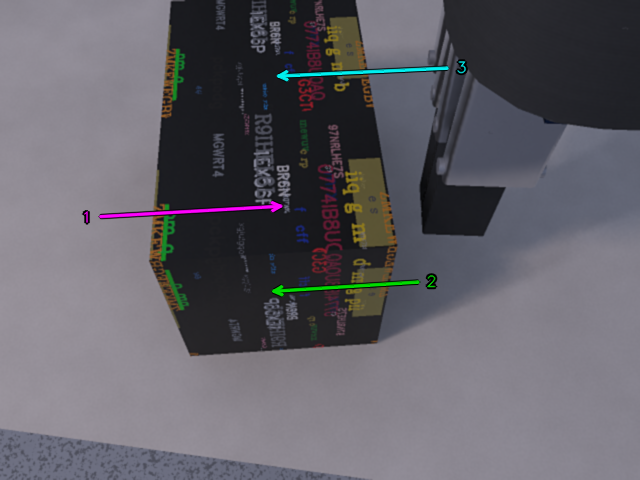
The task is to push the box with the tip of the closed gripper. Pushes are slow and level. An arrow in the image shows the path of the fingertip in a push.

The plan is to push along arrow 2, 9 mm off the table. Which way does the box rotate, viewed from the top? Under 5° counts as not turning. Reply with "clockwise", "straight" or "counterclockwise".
clockwise
